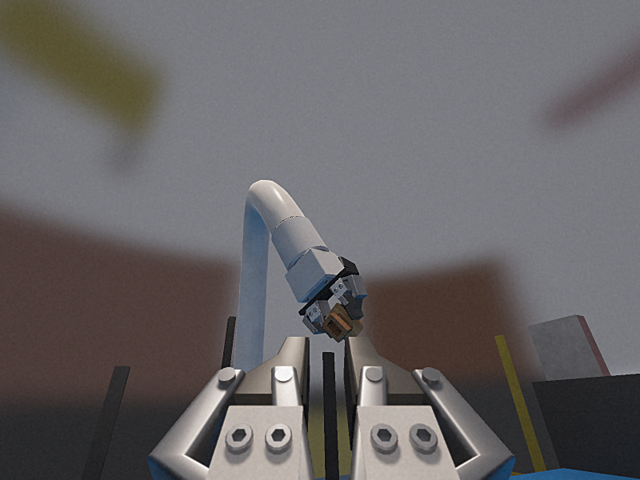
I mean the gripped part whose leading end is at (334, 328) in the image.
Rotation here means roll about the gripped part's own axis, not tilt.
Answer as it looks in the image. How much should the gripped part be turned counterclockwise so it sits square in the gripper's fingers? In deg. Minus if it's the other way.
-9.6

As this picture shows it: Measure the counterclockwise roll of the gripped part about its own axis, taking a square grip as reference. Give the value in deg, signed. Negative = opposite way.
9.6

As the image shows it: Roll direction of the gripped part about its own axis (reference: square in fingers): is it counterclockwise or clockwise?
counterclockwise
